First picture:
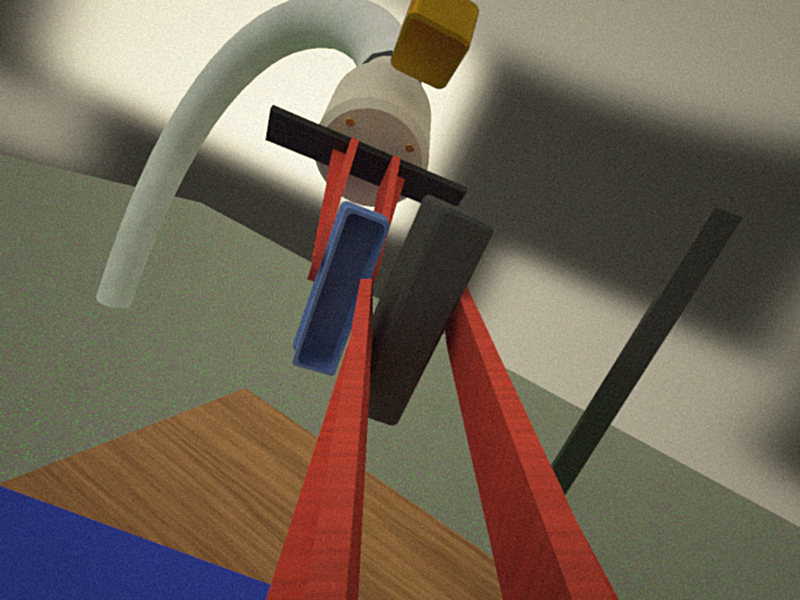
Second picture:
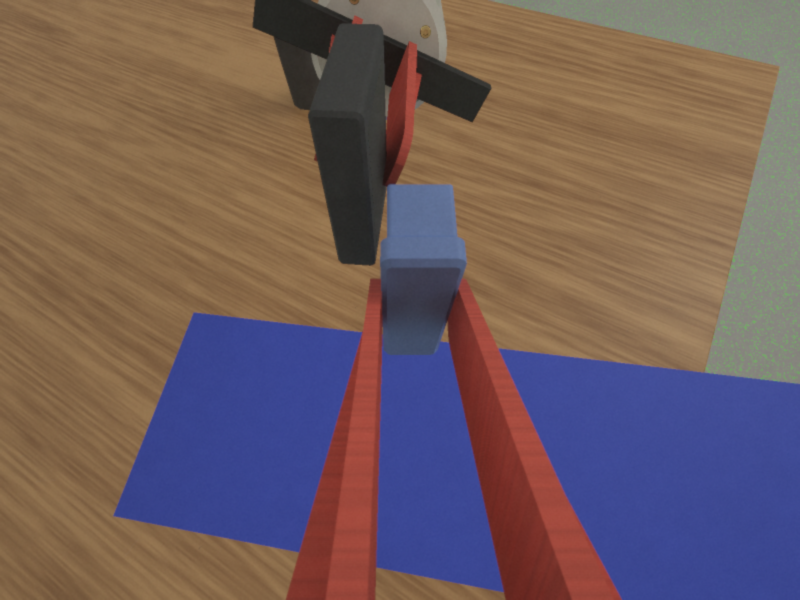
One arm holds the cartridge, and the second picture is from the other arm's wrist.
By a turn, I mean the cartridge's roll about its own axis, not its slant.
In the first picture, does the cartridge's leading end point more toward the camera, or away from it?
away
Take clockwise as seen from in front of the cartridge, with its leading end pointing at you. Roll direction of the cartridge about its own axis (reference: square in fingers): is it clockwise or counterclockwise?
counterclockwise
